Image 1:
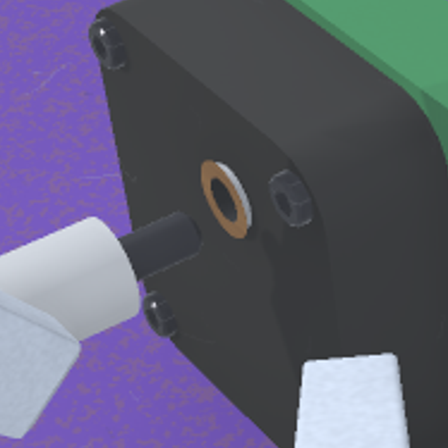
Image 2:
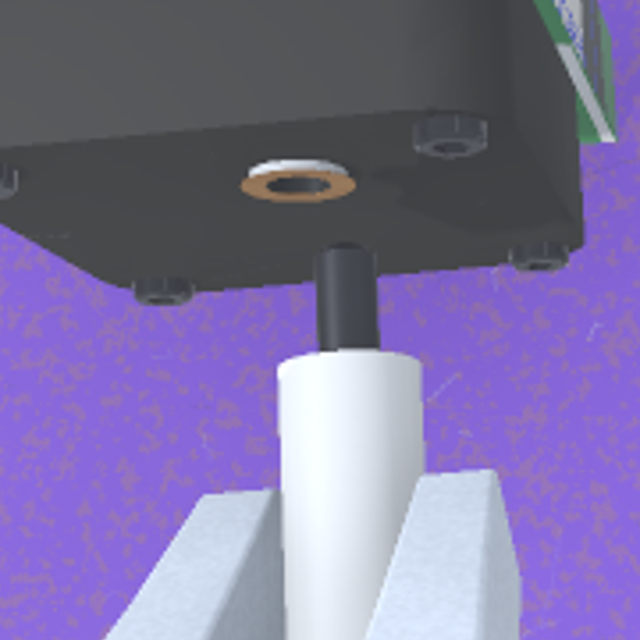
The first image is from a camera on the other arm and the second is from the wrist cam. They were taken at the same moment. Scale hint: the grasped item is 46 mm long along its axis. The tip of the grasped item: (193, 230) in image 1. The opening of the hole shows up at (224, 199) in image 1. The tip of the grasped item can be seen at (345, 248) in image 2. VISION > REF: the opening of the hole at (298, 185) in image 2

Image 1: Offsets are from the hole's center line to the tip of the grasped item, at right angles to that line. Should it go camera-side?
No.
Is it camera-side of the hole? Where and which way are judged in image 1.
Yes.
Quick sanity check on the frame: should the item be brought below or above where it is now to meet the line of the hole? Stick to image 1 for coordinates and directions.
Above
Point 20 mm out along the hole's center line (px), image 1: (78, 268)
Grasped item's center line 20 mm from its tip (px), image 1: (42, 297)
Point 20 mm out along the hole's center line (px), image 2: (307, 399)
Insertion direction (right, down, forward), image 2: [-0.08, -0.98, 0.15]
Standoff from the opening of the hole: 6.7 mm
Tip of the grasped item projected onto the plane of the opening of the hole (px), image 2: (341, 176)
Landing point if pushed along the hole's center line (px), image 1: (242, 207)
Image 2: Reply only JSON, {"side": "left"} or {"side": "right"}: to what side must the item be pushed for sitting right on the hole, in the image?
{"side": "left"}
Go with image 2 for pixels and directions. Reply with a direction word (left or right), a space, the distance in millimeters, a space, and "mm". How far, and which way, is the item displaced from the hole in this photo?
right 3.9 mm
